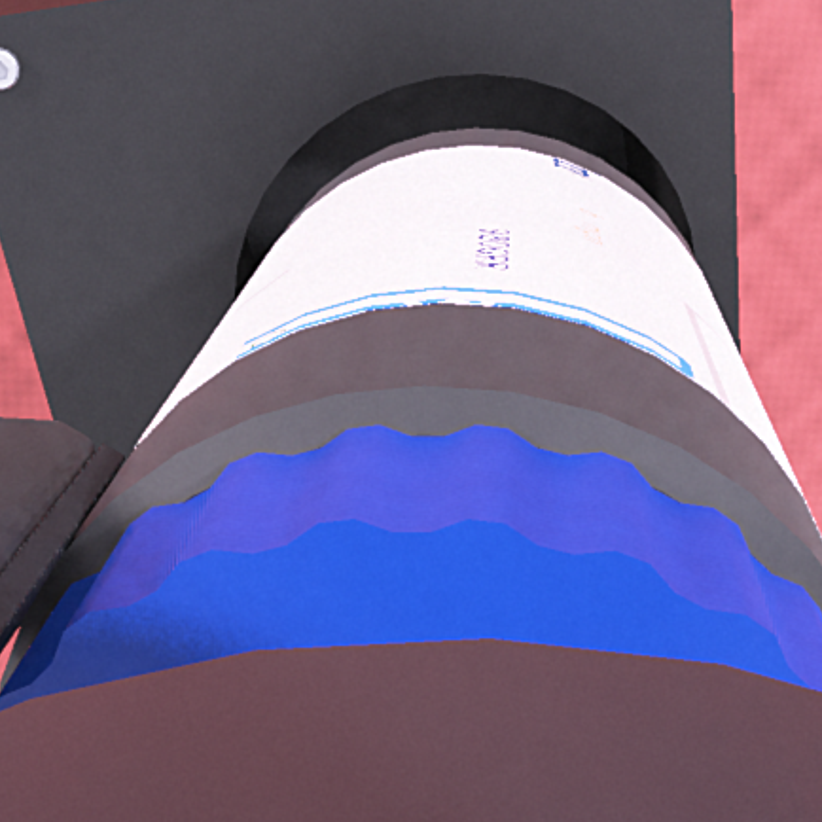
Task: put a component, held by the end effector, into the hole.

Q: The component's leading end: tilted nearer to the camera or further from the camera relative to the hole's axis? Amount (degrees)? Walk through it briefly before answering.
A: Leading end at [481, 358]
50 mm back along its center line: [465, 539]
If it were straight, that would be at [556, 616]
The difference has a component of 90.4 px nearer to the camera
At about 9.47 px/mm, that's 90.4 / 9.47 = 9.5 mm
Its back end leans asin(9.5 / 50) = 11° that way, so its leading end points further from the camera
So: further, 11°
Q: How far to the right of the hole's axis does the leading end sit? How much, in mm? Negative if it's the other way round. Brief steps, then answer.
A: Leading end at [481, 358], hole at [468, 303]
Gap along the axis ≈ 14.3 mm
Pushed straight in, it lands at [466, 307]
Its miss has a component of 2.6 px to the left
Scale that way ≈ 8.01 px/mm
Offset = 2.6 / 8.01 = 0.3 mm
So: -0.3
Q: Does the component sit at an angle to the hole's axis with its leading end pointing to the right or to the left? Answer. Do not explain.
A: right
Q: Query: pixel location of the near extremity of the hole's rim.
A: [405, 85]
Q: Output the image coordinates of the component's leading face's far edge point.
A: [532, 547]
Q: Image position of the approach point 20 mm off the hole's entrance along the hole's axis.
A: [489, 376]
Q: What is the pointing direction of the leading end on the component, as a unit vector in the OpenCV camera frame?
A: [0.05, -0.35, 0.94]
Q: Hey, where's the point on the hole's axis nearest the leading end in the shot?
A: [483, 354]
